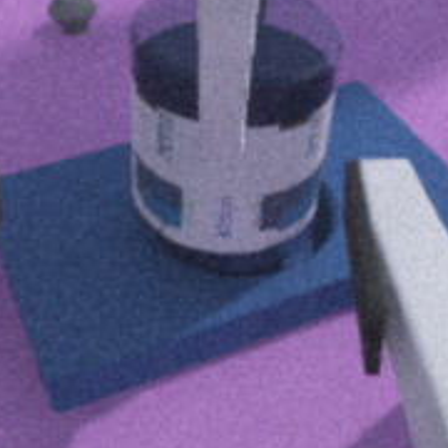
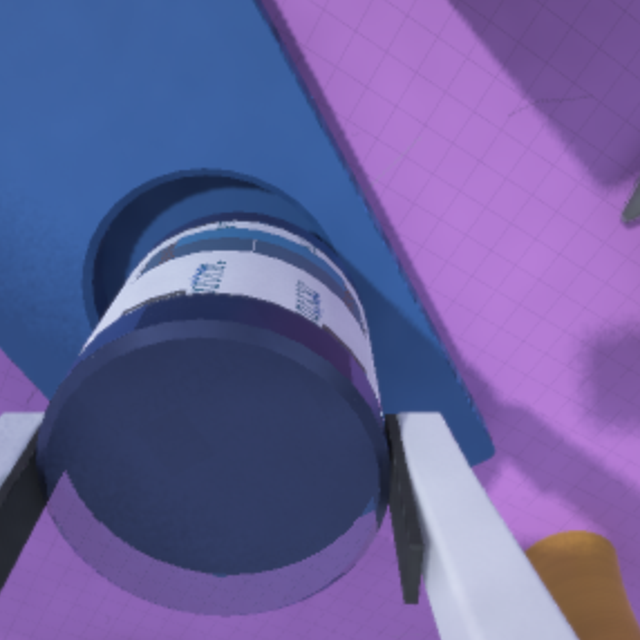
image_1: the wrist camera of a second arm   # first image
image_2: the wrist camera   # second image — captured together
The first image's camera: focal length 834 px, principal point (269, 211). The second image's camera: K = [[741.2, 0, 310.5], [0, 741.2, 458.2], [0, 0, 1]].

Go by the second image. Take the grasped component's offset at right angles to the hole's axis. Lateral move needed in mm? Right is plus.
-8.2 mm
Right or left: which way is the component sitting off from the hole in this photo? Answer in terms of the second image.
right
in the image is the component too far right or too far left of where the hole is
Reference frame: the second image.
too far right
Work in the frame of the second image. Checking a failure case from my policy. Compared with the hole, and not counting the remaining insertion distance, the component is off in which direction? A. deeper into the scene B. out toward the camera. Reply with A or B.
A
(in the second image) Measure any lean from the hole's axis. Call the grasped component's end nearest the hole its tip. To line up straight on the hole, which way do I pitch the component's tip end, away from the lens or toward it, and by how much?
Toward the lens, 4°
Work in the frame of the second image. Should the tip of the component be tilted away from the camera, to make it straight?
No
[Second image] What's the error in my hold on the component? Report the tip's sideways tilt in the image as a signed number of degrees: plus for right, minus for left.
2°
